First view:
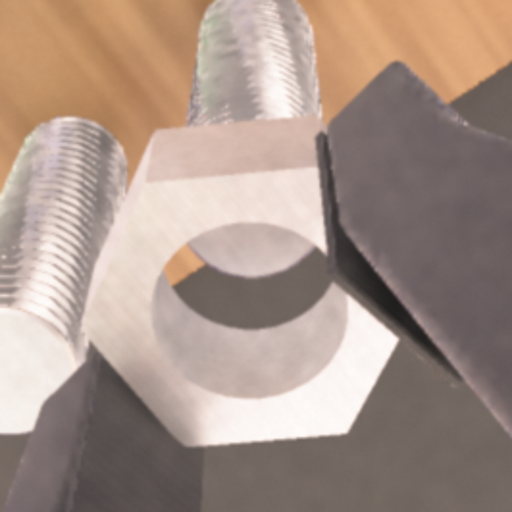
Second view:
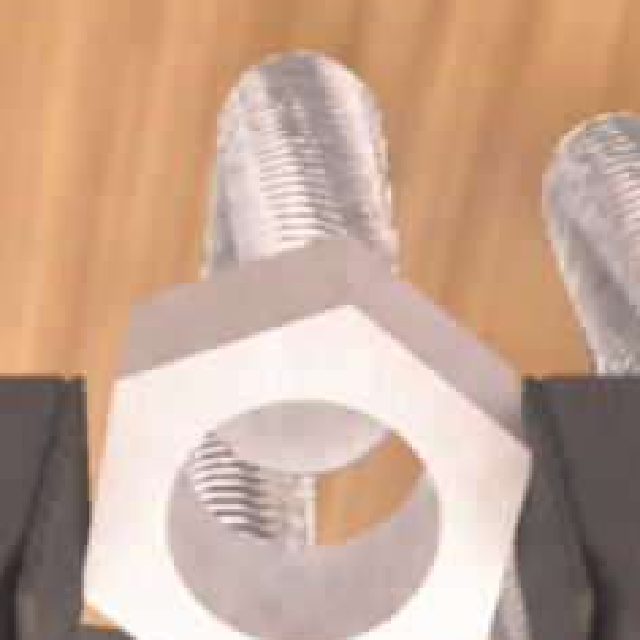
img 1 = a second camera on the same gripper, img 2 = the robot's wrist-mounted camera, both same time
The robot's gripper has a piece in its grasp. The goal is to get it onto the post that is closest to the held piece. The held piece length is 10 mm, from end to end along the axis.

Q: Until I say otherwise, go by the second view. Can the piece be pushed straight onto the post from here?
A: Yes. It's lined up and straight, so push it straight on.
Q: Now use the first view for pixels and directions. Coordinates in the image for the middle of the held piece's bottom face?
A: (250, 249)
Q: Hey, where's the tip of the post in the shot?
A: (251, 210)
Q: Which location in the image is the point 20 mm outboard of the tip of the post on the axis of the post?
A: (247, 330)
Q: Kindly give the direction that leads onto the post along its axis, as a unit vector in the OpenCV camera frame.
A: [0.01, -0.44, 0.90]
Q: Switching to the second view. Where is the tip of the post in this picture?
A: (301, 382)
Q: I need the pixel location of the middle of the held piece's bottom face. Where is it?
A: (303, 434)
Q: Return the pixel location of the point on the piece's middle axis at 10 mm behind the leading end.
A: (303, 525)
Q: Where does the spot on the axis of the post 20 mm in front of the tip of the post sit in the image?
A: (302, 560)
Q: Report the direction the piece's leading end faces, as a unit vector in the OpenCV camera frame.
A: [0.00, -0.44, 0.90]
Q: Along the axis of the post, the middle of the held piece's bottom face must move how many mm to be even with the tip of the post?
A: 6.9 mm
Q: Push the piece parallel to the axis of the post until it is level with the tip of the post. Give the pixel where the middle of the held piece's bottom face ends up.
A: (303, 380)
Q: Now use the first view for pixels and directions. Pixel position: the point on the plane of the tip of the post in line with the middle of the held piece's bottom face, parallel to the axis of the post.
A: (251, 212)
